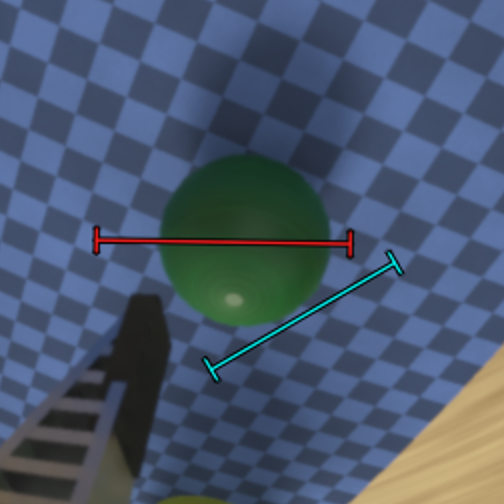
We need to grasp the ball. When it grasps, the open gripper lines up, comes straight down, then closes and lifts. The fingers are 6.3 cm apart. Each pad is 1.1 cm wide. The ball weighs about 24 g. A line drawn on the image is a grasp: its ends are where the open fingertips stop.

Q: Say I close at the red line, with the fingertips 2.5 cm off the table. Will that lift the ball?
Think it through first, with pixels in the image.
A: Open fingertips: (96, 240) and (350, 243)
Way in: clear.
The fingers overlap it by 1.7 cm from their tips.
Width at the pads: 4.0 cm
Once gripped, the pads press on it about 10° from head-on.
Weight: about 24 g
Center of mass: (245, 240), 0.2 cm horizontally from the middle of where it's gripped
The pads can hold that.
Answer: Yes.
